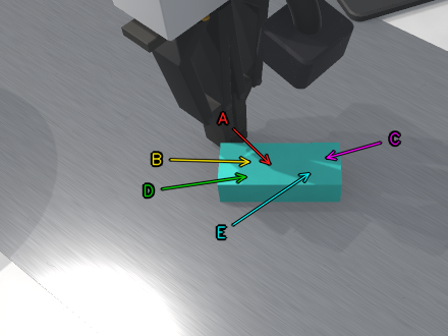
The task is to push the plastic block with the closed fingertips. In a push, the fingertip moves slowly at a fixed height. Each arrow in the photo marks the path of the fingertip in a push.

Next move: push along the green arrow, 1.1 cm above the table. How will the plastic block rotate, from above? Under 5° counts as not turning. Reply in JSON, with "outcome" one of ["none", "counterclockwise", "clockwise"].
{"outcome": "none"}
